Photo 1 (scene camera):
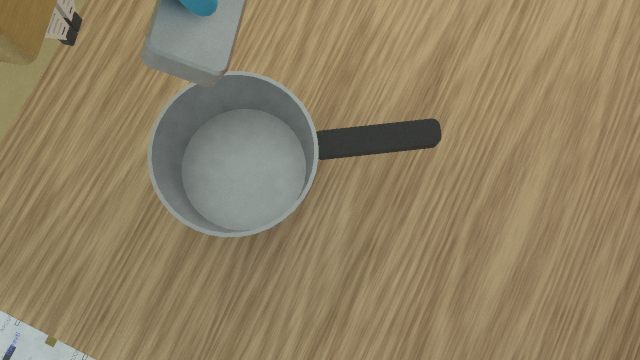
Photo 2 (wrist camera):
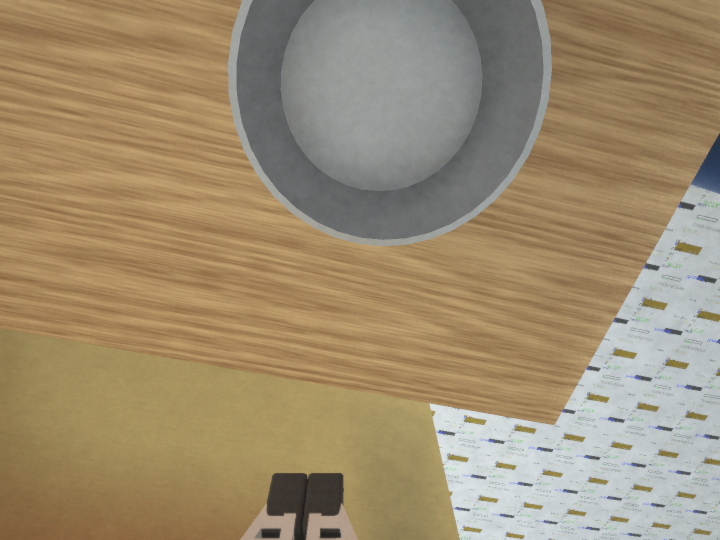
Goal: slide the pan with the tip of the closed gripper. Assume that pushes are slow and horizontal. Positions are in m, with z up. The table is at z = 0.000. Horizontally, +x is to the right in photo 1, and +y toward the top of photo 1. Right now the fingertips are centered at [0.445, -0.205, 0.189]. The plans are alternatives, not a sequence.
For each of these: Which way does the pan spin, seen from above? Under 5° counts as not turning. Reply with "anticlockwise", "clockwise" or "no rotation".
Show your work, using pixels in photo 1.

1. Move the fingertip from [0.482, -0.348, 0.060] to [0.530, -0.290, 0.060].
Center of mass: [246, 162]
Path: [175, 272] to [237, 200]
Looking along the push, its line passes 0.024 m right of the center of mass.
Pushing on the right turns it counterclockwise.
Answer: anticlockwise

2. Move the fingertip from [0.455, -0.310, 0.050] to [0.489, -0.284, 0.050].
Center of mass: [246, 162]
Path: [148, 225] to [190, 194]
Looking along the push, its line passes 0.001 m right of the center of mass.
That leaves almost no lever to turn it.
Answer: no rotation

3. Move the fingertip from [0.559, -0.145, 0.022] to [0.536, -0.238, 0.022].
Center of mass: [246, 162]
Path: [278, 53] to [252, 150]
Looking along the push, its line passes 0.001 m left of the center of mass.
That leaves almost no lever to turn it.
Answer: no rotation

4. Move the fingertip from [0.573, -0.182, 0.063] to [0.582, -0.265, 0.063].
Center of mass: [246, 162]
Path: [291, 74] to [301, 169]
Looking along the push, its line passes 0.048 m left of the center of mass.
Pushing on the left turns it clockwise.
Answer: clockwise
